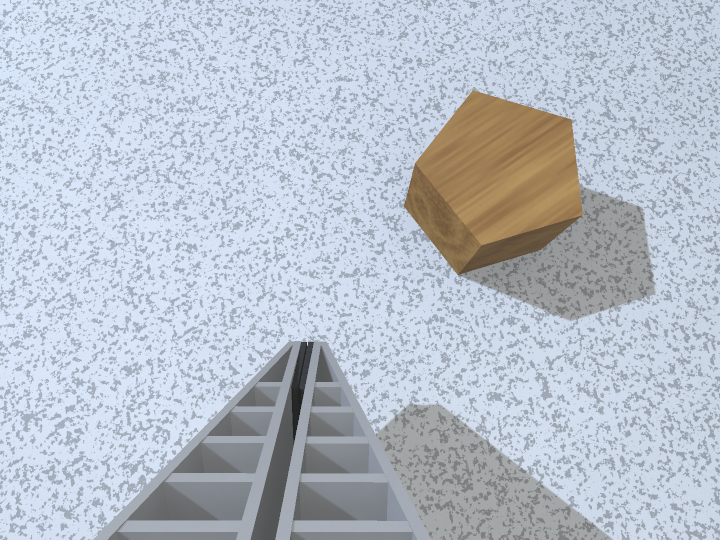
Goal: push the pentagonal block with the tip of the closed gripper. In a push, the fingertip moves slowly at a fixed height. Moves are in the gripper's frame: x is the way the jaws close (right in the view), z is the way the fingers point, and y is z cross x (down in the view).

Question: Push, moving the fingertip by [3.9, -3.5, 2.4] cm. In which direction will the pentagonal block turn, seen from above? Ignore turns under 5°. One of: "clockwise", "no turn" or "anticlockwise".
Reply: no turn

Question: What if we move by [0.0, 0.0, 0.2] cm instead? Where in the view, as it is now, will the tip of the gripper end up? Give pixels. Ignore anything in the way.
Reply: [309, 366]

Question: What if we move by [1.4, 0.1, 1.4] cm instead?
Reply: [370, 345]

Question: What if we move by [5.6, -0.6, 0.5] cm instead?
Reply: [551, 337]

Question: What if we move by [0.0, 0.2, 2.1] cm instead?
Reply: [315, 337]
